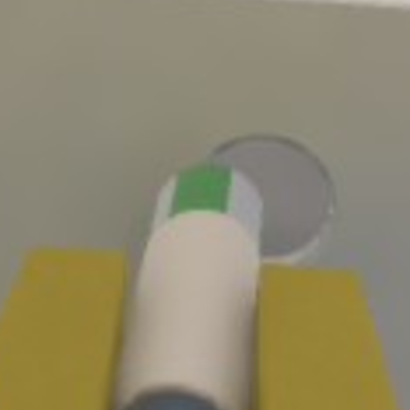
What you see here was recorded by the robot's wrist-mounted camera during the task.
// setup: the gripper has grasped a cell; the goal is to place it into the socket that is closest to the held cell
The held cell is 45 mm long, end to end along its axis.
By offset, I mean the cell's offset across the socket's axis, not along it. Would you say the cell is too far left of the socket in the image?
Yes
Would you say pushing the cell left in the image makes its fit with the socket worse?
Yes
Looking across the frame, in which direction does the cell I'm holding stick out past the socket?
To the left.
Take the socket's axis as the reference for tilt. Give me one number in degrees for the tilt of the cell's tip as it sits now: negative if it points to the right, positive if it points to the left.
+2°
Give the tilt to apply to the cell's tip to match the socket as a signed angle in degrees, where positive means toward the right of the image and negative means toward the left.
+2°
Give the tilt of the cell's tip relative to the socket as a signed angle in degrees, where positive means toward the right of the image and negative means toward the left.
-2°
